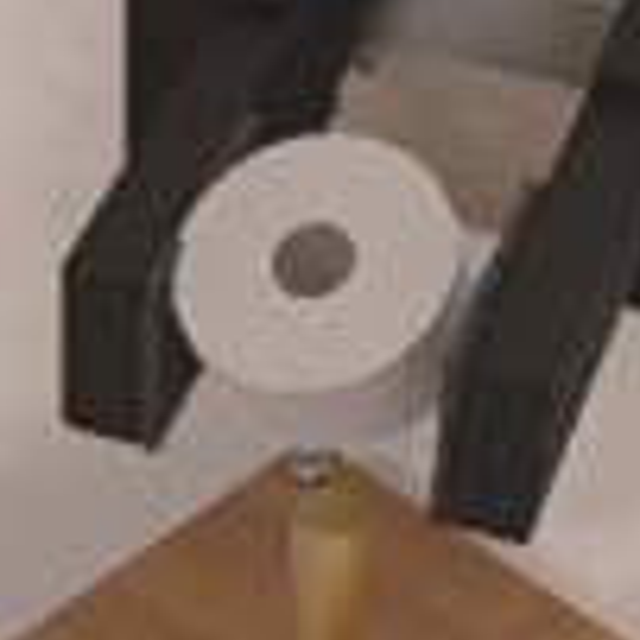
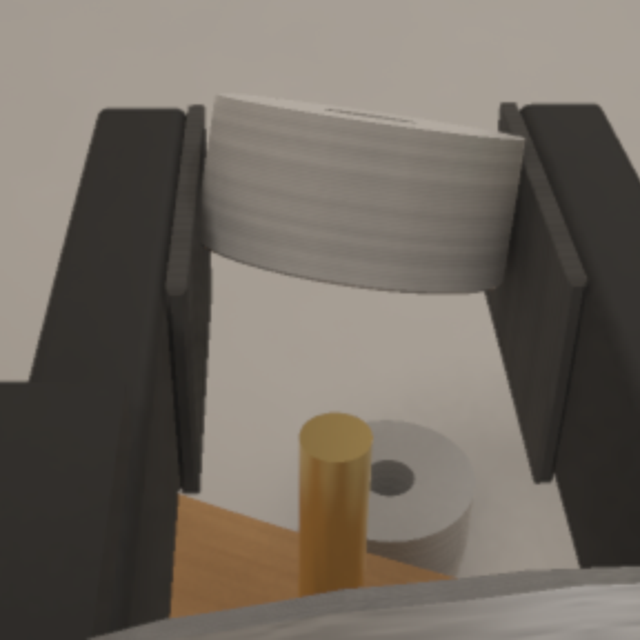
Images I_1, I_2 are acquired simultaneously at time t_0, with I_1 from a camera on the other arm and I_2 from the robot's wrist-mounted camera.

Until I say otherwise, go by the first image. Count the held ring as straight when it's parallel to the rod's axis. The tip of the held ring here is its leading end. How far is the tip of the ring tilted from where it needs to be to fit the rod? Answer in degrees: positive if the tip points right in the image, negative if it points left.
+14.8°

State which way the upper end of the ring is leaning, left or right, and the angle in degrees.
Left, 14.8 degrees

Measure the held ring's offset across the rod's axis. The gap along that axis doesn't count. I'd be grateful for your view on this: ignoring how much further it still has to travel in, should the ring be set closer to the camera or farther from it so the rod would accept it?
closer

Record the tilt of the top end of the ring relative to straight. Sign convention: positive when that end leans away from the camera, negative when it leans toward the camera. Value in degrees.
-22.3°
